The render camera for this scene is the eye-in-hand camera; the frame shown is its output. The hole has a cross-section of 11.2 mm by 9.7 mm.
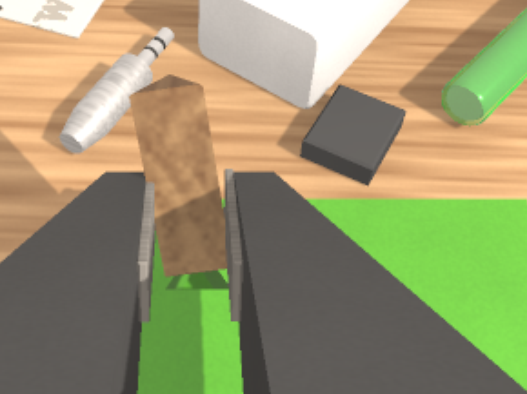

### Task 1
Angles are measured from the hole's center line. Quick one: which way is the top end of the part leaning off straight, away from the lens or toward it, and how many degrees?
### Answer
Away from the lens, 31.1°
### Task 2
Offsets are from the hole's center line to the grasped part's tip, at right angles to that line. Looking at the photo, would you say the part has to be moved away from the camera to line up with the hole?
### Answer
Yes
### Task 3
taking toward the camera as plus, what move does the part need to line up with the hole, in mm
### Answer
-4 mm
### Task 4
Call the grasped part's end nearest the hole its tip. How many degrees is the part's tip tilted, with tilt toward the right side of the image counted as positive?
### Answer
10.0°
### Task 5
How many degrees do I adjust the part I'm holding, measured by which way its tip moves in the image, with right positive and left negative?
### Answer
-10.0°
